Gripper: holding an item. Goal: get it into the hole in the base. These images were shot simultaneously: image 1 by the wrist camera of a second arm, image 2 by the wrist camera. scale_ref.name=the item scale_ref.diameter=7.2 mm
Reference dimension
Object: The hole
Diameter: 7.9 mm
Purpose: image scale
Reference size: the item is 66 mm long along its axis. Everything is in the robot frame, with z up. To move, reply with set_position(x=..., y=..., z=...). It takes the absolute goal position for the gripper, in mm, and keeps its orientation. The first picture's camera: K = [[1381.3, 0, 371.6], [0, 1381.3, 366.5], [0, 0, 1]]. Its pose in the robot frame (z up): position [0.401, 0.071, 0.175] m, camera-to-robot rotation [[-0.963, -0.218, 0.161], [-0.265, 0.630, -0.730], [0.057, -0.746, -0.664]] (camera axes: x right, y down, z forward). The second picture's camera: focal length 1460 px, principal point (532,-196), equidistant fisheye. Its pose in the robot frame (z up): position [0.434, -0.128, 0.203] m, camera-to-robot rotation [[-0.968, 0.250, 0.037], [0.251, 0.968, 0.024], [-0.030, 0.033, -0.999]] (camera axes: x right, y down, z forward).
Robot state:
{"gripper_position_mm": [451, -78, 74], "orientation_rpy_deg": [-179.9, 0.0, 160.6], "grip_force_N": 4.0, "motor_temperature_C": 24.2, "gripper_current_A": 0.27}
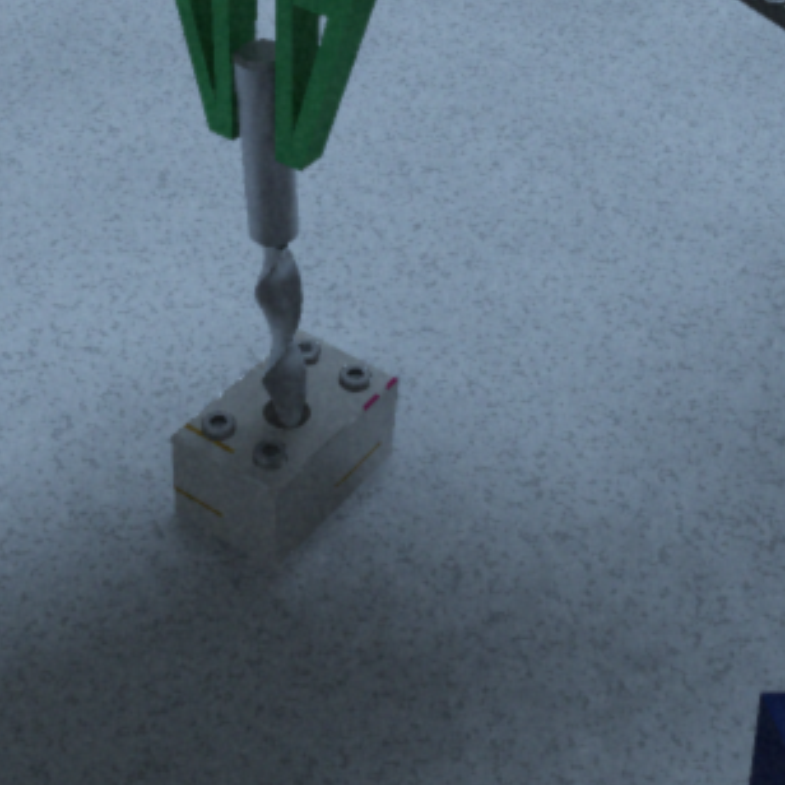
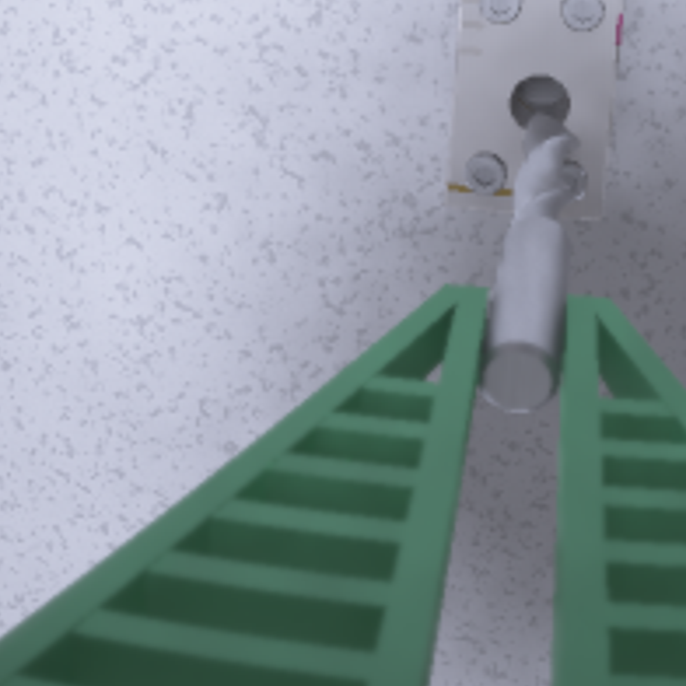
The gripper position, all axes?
[451, -78, 74]

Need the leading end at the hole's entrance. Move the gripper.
set_position(x=452, y=-81, z=71)
